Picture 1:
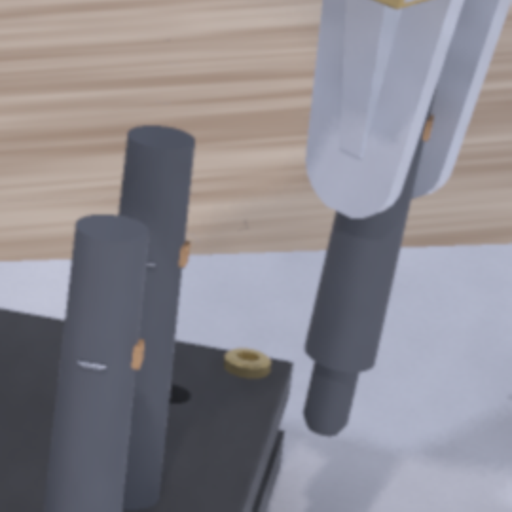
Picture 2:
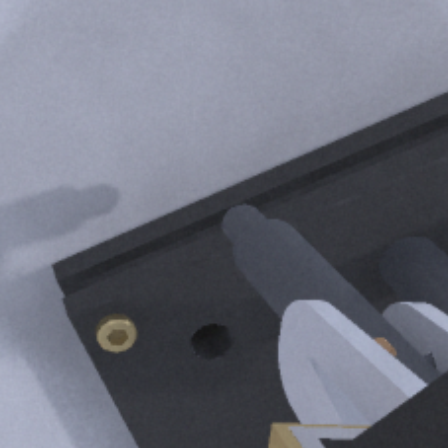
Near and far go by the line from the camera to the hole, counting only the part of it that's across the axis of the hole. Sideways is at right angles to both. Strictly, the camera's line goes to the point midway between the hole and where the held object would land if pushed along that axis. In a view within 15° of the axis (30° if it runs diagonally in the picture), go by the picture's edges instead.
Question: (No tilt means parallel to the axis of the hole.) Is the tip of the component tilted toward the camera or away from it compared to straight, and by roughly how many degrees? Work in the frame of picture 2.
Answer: Away from the camera, 5°
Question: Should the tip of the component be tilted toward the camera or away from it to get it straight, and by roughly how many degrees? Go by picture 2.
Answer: Toward the camera, 5°
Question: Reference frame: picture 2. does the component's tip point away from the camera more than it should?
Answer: yes
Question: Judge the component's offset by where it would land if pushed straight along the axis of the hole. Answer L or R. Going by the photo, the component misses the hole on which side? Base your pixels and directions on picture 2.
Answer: R
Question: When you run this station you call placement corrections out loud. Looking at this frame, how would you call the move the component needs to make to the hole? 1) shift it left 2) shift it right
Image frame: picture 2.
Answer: 1
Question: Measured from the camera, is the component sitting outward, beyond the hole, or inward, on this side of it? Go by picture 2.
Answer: Inward
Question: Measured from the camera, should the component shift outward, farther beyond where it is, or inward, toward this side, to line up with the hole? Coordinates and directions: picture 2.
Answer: Outward
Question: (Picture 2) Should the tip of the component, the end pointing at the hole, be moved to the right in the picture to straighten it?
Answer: Yes
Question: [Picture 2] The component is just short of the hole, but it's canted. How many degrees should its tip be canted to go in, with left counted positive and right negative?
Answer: -3°
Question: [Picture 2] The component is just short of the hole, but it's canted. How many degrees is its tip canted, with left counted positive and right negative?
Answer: +3°
